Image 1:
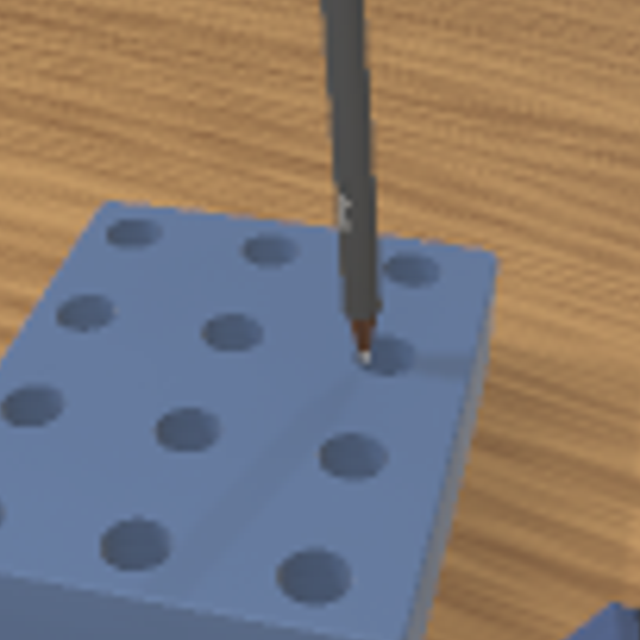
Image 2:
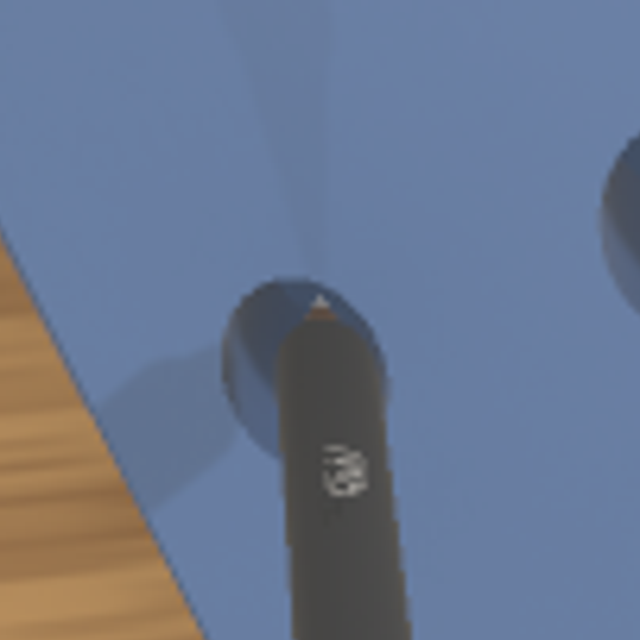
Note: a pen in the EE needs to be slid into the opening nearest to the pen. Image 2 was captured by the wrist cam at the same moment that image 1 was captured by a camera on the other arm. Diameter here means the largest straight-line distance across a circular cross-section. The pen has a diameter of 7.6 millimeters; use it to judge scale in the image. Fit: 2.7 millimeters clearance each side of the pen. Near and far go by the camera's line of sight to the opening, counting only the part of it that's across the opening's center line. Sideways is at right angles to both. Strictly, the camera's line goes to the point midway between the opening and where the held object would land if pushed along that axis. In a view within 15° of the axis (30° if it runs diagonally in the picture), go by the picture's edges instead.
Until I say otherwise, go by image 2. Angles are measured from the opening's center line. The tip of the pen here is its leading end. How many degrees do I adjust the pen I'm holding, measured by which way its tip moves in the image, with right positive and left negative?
7°
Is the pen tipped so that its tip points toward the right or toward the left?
Its tip points toward the left.
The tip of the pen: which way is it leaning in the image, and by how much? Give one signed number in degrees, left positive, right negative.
7°
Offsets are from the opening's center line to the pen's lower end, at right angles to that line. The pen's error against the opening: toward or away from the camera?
Toward
